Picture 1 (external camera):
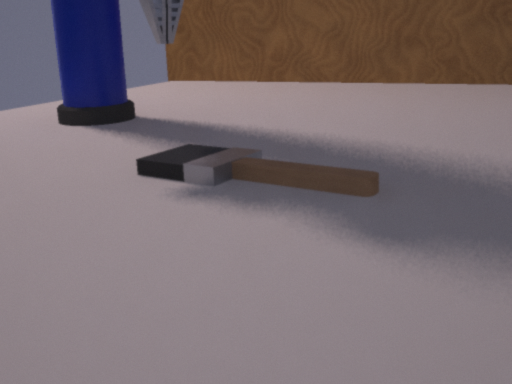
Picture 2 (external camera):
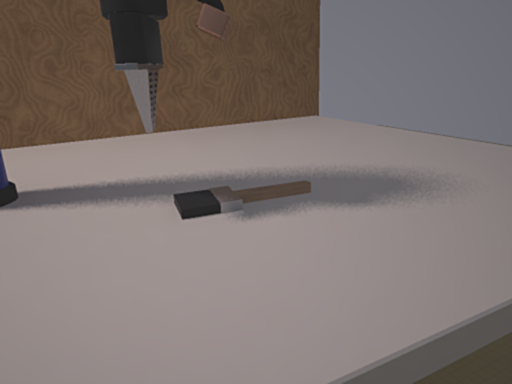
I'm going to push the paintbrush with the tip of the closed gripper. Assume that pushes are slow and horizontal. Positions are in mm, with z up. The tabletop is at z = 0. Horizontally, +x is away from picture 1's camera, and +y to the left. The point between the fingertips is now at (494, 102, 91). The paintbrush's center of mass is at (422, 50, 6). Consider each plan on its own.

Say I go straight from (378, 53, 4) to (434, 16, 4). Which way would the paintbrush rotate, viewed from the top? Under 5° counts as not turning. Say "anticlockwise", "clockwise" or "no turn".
anticlockwise

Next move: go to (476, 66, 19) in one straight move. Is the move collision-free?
Yes.

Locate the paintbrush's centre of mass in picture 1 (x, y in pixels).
(233, 166)

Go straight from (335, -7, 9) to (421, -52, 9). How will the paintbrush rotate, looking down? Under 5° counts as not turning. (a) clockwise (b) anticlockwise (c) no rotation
b

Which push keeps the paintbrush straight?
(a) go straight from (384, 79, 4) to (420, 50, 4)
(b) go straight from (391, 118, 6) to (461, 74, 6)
(a)

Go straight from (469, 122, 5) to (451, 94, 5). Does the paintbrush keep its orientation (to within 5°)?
Yes.

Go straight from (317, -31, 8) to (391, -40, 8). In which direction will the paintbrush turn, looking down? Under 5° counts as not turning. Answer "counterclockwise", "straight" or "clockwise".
counterclockwise

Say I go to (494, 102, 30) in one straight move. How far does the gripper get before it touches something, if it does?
All the way

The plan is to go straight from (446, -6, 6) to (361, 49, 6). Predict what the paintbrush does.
It slides, and turns clockwise by about 45° (seen from above).

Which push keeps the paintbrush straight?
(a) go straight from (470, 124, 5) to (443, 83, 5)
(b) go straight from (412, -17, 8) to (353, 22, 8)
(a)
